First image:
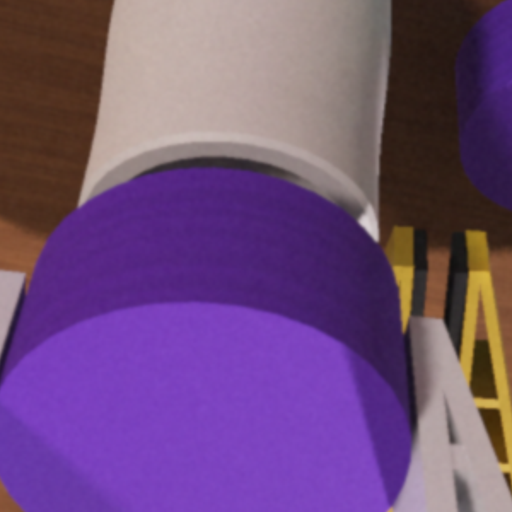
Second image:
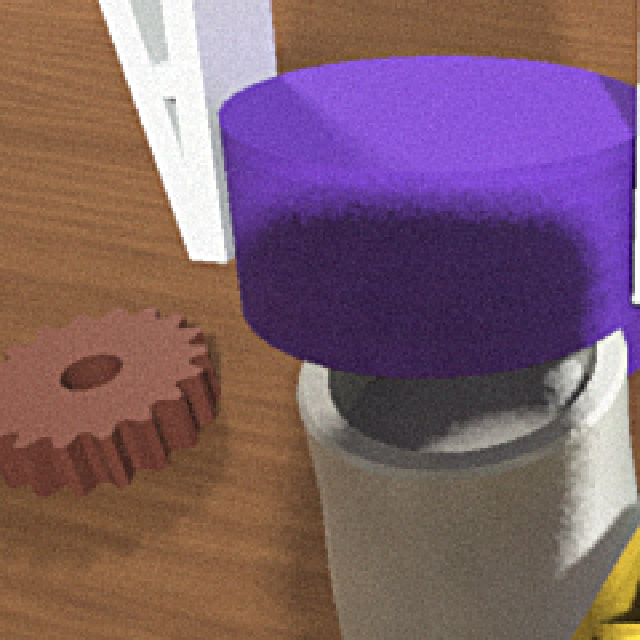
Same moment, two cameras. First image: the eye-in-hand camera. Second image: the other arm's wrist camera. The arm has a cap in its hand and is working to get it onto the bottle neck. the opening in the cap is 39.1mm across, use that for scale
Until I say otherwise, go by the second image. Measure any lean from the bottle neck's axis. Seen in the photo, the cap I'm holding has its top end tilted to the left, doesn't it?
No
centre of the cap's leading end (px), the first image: (217, 311)
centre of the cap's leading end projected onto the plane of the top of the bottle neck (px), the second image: (464, 357)
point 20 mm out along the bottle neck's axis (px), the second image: (446, 213)
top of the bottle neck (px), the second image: (465, 356)
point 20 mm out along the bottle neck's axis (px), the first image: (210, 380)
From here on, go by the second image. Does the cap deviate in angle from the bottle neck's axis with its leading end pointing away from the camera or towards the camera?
towards
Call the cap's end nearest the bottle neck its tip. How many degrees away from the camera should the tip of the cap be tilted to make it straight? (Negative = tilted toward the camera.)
10.8°
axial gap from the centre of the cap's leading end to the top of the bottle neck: 11 mm
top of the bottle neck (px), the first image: (227, 237)
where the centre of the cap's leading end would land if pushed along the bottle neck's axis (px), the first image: (225, 237)
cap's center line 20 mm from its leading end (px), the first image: (202, 450)
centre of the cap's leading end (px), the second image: (453, 282)
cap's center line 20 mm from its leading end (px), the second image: (446, 108)
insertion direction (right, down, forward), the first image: [0.03, -0.71, 0.71]
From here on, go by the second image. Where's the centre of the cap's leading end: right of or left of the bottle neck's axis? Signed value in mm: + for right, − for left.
0
